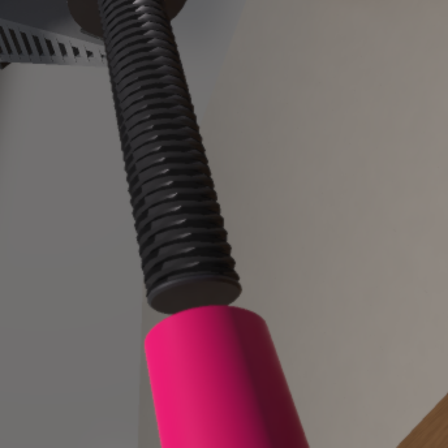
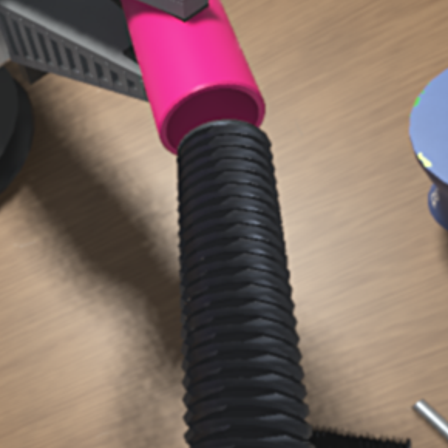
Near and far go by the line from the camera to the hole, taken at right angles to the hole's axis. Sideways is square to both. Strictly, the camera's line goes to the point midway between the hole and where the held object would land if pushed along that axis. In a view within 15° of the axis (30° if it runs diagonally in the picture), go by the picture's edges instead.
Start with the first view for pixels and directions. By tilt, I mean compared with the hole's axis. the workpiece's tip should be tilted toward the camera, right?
yes

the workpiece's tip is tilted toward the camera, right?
no

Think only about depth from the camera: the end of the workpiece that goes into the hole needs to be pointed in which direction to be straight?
Toward the camera

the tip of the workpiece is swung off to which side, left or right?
left

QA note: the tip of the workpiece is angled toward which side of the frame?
Left
